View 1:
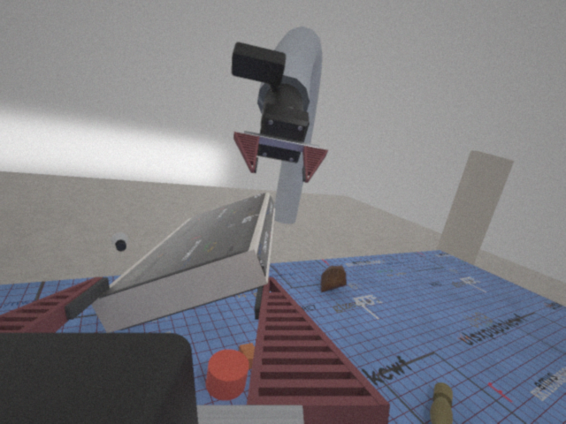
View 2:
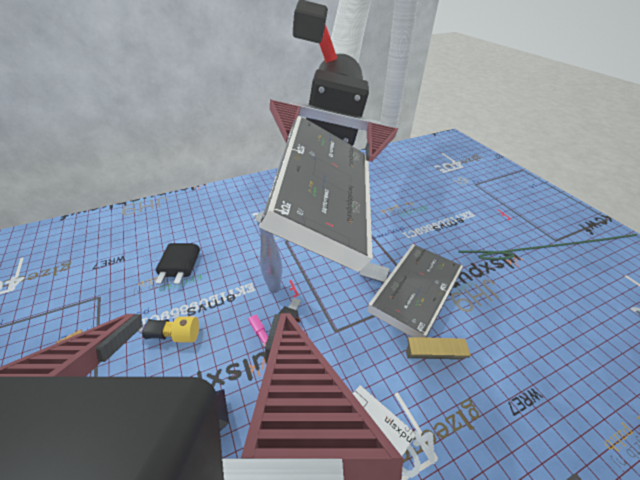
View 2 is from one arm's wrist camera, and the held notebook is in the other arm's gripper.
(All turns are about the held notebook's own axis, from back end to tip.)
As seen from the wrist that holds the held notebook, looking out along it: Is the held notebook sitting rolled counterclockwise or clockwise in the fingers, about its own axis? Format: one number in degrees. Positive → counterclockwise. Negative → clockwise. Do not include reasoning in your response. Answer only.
18.6
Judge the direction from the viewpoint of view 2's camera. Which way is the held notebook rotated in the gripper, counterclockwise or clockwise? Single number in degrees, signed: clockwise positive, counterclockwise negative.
18.6
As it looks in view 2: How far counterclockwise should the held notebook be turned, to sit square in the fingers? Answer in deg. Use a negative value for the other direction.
18.6
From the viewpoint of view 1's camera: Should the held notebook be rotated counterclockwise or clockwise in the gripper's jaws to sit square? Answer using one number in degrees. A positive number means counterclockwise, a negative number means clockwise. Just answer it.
-18.6
